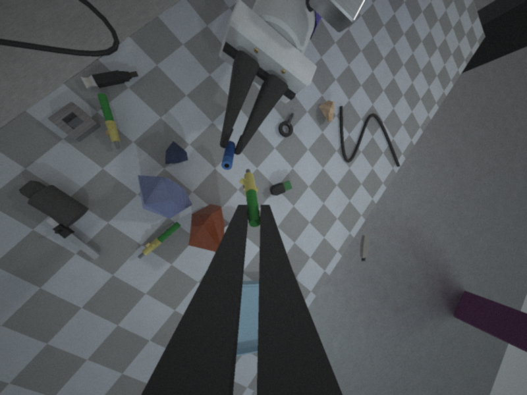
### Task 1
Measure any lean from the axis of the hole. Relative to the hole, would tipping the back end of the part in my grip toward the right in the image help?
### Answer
No

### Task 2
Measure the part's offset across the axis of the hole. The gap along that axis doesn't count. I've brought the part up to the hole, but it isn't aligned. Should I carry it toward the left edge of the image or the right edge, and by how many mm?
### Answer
The left edge, 21 mm

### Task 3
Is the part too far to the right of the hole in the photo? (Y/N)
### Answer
Y

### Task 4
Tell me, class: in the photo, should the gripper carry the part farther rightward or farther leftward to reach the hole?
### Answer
It should carry it farther leftward.
